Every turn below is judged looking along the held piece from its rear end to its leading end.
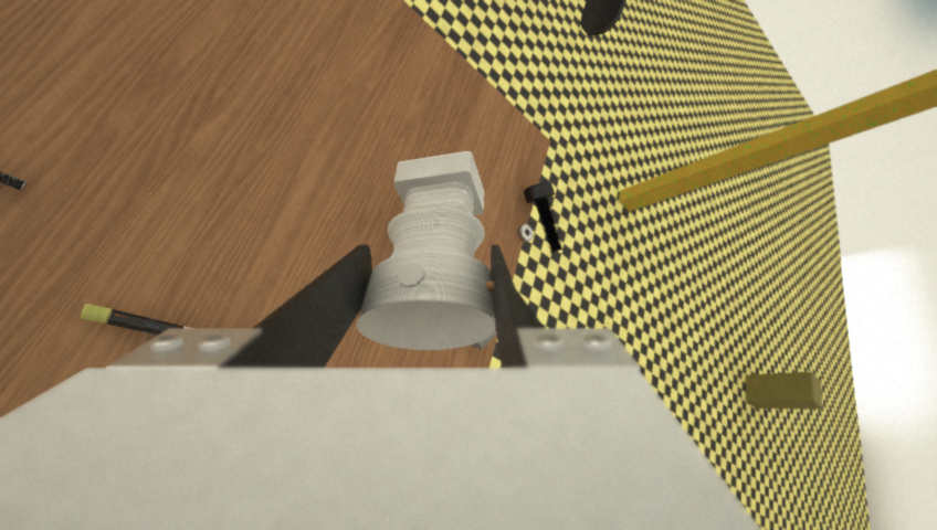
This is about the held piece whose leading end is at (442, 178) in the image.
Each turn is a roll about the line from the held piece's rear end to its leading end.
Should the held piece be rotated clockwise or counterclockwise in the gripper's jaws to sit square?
Clockwise
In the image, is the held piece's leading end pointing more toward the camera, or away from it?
Away
